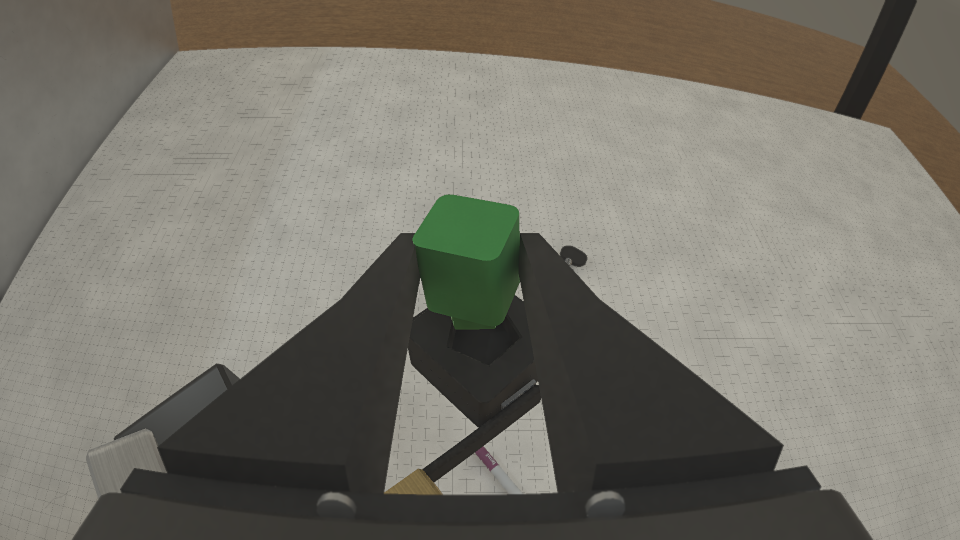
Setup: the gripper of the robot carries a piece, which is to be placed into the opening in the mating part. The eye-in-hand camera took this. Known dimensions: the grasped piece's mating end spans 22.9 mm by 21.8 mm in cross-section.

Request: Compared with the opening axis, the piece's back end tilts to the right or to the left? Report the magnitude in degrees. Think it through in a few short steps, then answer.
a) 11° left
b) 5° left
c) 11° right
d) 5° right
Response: Tip at (476, 308)
30 mm back along its center line: (469, 249)
If it were straight, that would be at (476, 255)
The difference has a component of 7.8 px to the left
At about 3.14 px/mm, that's 7.8 / 3.14 = 2.5 mm
Its back end leans asin(2.5 / 30) = 5° that way, so its tip points to the right
Final answer: b

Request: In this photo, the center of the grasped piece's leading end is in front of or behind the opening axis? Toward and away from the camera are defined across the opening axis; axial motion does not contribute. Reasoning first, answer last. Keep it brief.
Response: Tip at (476, 308), opening at (482, 331)
Gap along the axis ≈ 7.4 mm
Pushed straight in, it lands at (476, 320)
Its miss has a component of 11.4 px away from the viewer
Scale that way ≈ 2.28 px/mm
Offset = 11.4 / 2.28 = 5.0 mm
Final answer: behind

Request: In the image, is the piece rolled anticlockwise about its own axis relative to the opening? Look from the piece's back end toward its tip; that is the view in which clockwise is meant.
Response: yes

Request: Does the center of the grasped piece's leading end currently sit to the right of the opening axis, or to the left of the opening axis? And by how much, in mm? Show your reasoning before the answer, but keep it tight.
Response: Tip at (476, 308), opening at (482, 331)
Gap along the axis ≈ 7.4 mm
Pushed straight in, it lands at (476, 320)
Its miss has a component of 7.0 px to the left
Scale that way ≈ 2.71 px/mm
Offset = 7.0 / 2.71 = 2.6 mm
Final answer: 2.6 mm left

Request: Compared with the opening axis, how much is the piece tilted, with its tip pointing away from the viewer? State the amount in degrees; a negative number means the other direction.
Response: -5

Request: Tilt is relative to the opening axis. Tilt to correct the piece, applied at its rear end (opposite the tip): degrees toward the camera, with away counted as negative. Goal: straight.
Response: 5°

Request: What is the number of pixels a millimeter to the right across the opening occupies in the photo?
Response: 2.7
